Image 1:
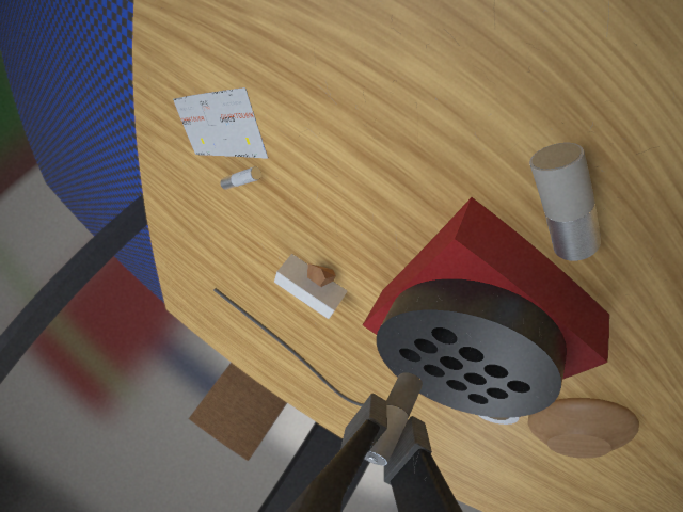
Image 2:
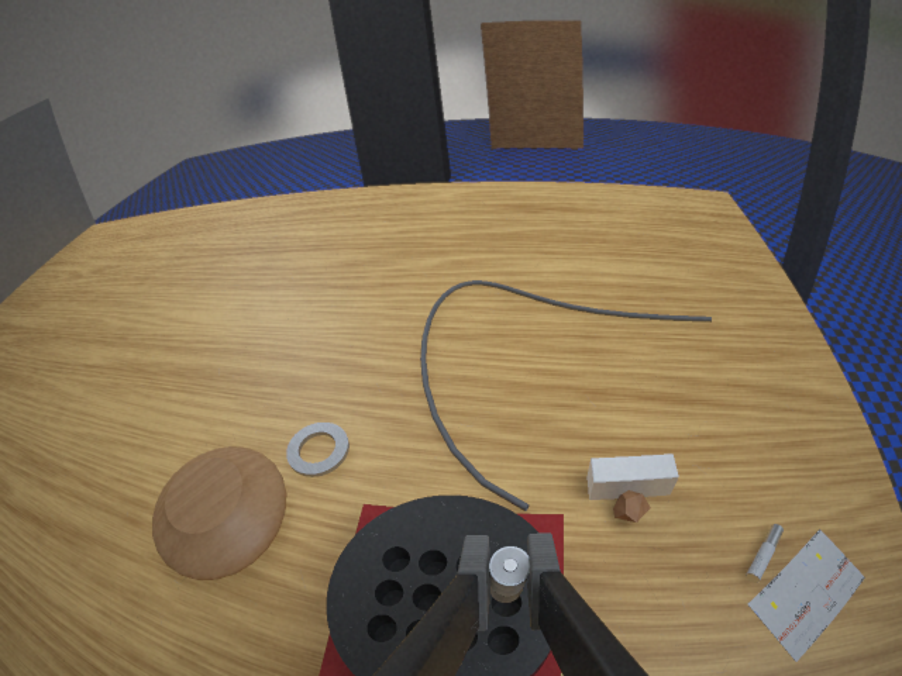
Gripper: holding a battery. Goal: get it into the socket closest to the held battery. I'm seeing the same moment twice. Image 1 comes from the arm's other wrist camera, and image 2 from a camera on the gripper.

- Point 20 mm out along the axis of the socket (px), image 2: (506, 589)
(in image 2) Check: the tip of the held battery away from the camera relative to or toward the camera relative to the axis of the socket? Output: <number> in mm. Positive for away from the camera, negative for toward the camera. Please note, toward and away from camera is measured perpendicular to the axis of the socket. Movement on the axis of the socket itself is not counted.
0
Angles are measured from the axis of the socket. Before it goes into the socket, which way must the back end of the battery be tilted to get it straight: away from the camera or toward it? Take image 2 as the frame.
The back end must be tilted 11° away from the camera.
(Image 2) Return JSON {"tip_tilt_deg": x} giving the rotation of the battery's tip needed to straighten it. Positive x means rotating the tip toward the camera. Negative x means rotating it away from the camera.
{"tip_tilt_deg": 11}
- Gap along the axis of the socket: 24 mm
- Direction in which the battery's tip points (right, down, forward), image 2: [0.08, 0.63, 0.77]
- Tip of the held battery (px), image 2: (505, 587)
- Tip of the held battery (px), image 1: (410, 380)
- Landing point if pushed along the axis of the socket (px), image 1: (426, 346)
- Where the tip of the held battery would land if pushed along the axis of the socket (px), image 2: (506, 602)
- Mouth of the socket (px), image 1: (425, 346)
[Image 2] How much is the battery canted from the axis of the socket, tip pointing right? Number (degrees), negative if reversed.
-2
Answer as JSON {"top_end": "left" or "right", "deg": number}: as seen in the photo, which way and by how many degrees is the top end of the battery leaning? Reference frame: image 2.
{"top_end": "right", "deg": 2}
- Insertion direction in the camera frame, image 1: [0.48, -0.66, 0.58]
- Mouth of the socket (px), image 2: (506, 602)
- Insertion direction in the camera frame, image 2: [0.11, 0.76, 0.64]
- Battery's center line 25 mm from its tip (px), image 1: (393, 417)
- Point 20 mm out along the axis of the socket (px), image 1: (412, 375)
